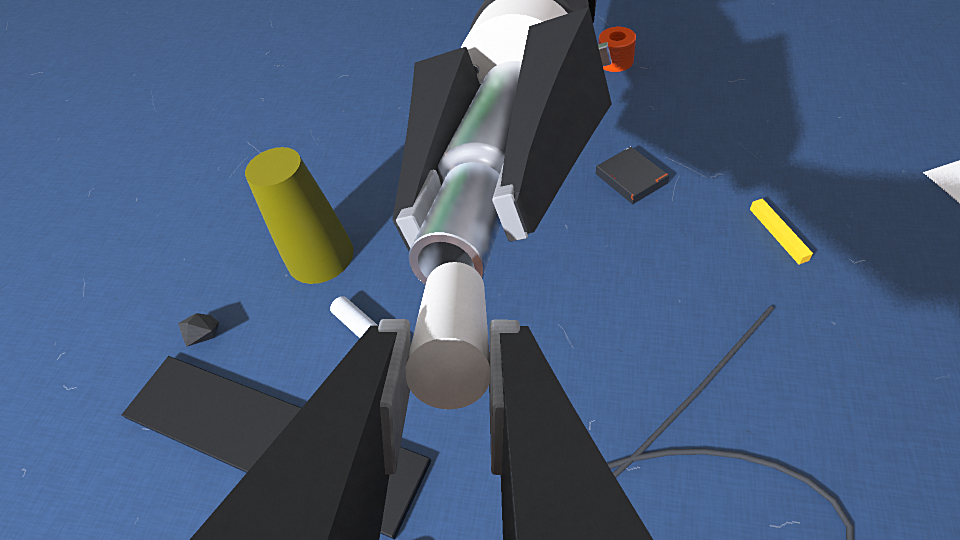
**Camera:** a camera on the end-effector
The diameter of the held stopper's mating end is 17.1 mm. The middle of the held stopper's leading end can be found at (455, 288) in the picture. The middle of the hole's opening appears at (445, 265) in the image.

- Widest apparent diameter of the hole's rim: 58 px
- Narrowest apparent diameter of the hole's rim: 43 px
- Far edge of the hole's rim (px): (438, 285)
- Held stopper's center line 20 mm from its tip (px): (452, 325)
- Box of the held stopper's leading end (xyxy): [425, 262, 484, 314]
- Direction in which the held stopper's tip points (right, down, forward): [0.00, -0.42, 0.91]
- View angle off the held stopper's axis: 26.8°
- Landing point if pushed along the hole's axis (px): (466, 258)
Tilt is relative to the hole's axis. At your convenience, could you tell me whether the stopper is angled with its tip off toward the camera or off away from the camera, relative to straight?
Away
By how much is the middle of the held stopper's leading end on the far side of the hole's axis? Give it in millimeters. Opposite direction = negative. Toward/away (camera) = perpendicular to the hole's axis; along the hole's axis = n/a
-5.5
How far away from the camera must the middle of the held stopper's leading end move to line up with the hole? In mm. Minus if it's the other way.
5.5
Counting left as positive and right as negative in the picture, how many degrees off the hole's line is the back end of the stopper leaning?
-6.6°
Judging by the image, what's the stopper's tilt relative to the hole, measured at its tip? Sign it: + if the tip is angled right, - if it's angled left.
-6.6°
